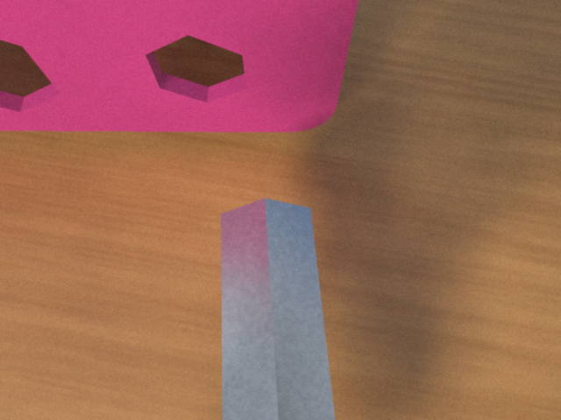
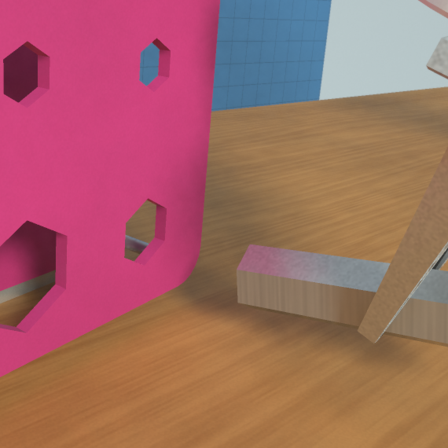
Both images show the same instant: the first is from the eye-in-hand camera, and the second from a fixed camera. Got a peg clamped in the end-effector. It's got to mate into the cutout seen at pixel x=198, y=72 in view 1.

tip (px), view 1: [266, 222]
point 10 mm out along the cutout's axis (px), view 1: [195, 112]
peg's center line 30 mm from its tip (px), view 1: [275, 369]
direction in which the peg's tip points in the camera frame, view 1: [-0.07, -0.88, 0.47]
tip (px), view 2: [250, 276]
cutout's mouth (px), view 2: [146, 232]
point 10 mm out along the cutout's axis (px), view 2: [170, 241]
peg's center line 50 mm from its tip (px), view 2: [418, 304]
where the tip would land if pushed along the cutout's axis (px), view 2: [173, 248]
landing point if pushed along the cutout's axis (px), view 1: [269, 98]

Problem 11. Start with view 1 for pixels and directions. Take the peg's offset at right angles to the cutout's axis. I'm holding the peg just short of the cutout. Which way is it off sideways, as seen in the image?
Right.

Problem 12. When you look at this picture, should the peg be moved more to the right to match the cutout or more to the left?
left

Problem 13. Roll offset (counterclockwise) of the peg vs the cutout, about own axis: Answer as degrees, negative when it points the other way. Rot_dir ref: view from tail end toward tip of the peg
0

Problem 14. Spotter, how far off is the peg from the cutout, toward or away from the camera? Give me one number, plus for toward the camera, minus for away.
-7.7 mm

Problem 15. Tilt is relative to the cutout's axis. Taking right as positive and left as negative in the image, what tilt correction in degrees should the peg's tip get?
3°

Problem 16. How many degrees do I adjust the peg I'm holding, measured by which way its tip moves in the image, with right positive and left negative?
3°

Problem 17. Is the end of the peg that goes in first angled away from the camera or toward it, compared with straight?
away

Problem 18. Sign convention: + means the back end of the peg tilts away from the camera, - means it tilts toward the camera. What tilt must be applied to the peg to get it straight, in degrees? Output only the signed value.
+9
